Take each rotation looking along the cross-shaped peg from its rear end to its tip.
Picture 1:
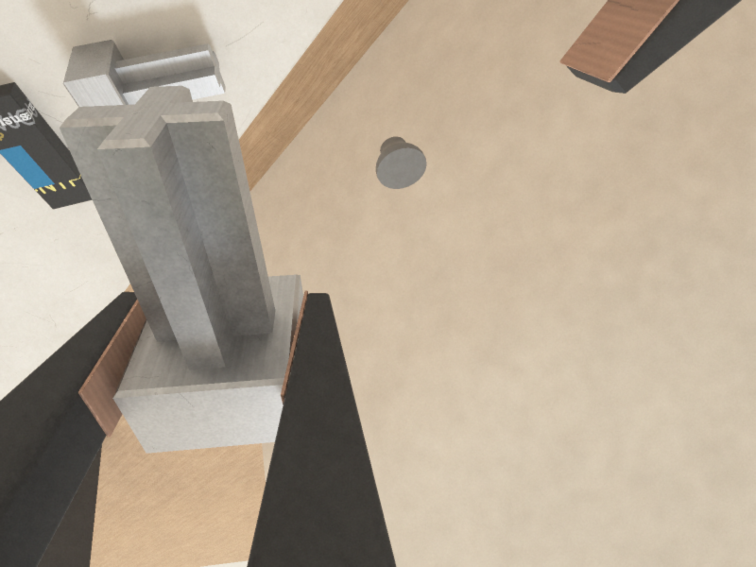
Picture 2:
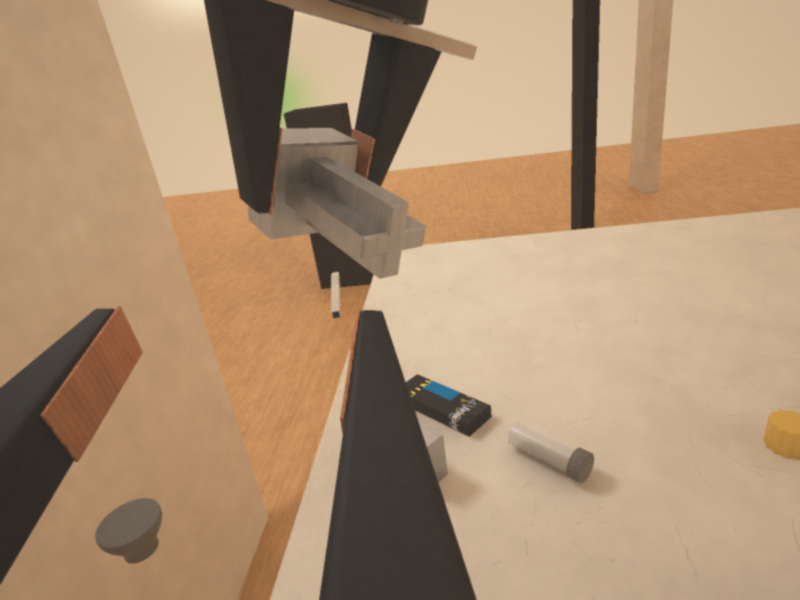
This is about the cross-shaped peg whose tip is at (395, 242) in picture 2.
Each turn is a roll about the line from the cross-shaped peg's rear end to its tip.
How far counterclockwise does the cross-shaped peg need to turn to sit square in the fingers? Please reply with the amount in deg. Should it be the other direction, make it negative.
+7
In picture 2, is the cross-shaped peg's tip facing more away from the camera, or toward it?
toward
